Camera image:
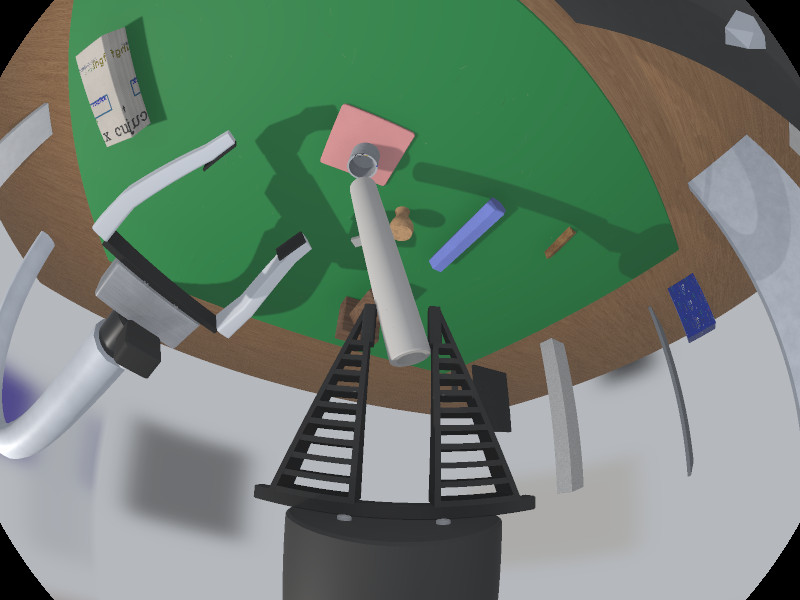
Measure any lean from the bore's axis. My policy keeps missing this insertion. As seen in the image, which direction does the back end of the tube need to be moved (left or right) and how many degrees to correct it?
Left, 16 degrees
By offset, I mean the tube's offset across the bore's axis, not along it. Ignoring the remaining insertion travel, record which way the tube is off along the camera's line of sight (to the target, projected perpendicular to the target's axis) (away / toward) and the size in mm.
Away, 7 mm
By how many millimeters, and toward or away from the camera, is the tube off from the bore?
7 mm away from the camera.
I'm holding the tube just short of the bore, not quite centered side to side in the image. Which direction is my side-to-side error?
Rightward.
